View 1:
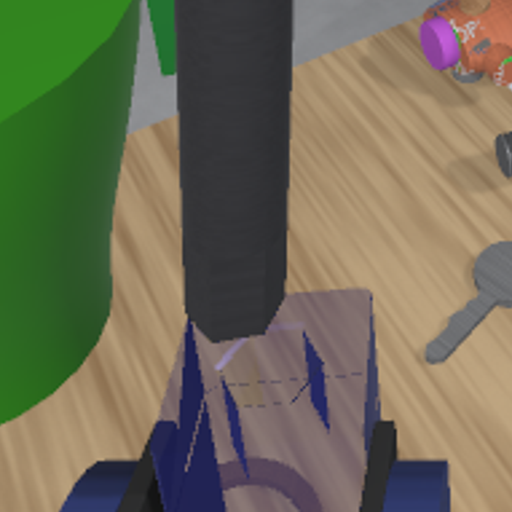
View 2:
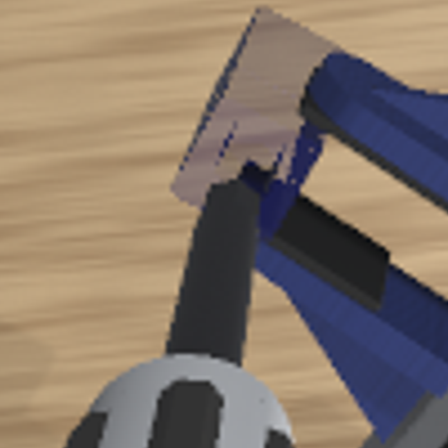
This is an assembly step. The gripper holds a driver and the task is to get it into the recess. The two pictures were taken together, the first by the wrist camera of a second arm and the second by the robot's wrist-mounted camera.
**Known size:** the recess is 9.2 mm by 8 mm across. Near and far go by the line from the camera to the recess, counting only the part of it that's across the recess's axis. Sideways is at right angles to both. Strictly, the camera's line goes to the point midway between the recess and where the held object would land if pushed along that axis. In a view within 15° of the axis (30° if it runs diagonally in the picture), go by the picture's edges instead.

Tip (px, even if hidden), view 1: (236, 308)
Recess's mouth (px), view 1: (271, 362)
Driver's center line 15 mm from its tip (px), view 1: (235, 174)
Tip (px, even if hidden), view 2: (231, 204)
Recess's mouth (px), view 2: (246, 170)
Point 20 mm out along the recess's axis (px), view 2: (225, 234)
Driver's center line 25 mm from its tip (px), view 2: (218, 276)
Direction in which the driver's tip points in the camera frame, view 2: [-0.10, -0.26, 0.96]
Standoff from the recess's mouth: 0.007 m
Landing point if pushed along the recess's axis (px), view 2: (238, 183)
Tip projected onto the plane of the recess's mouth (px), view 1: (244, 364)

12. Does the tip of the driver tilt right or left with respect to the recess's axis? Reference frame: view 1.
Left

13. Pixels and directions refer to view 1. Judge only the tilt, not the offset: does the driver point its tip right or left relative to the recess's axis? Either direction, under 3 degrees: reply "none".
Left

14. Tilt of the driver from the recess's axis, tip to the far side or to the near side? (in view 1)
Far side

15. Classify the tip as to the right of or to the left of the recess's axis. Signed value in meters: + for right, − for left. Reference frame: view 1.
-0.002

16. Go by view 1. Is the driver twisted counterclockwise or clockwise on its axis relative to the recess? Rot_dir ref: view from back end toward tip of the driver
Counterclockwise

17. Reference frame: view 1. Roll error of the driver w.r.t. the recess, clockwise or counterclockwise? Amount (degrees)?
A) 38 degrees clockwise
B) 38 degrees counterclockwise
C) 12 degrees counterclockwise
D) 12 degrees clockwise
C

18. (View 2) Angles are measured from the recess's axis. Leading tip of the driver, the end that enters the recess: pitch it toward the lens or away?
Toward the lens

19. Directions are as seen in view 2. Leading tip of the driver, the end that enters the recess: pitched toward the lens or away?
Away

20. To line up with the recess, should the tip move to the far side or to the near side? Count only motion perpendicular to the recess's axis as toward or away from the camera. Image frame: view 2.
Near side

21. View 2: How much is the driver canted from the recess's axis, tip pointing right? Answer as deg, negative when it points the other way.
-3

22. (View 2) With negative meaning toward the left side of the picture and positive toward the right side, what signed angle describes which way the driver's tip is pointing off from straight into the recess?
-3°
